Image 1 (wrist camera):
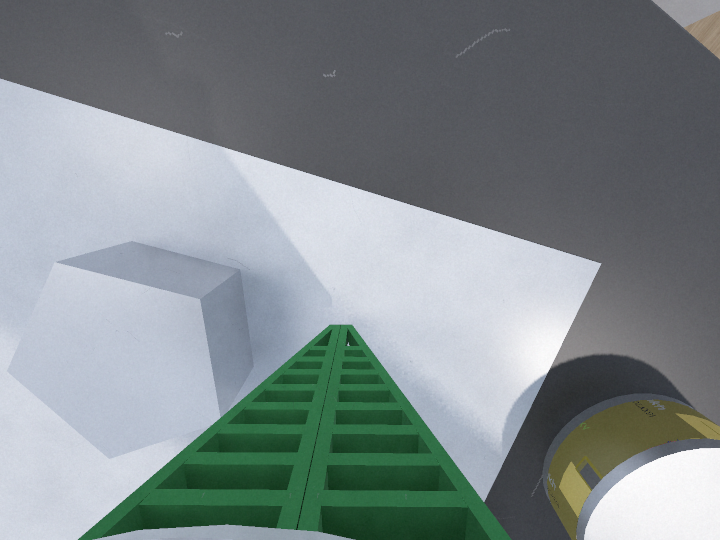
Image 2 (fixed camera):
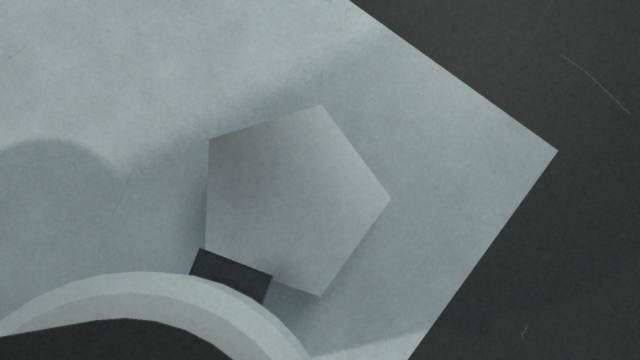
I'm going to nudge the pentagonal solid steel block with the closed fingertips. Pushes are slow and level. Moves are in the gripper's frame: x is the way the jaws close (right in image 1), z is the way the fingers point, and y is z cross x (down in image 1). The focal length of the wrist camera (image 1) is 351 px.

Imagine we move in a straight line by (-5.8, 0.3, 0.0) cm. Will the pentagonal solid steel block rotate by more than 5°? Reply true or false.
false

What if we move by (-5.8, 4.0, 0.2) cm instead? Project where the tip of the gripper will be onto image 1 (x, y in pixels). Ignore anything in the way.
(217, 407)

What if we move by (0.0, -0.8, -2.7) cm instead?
(335, 341)
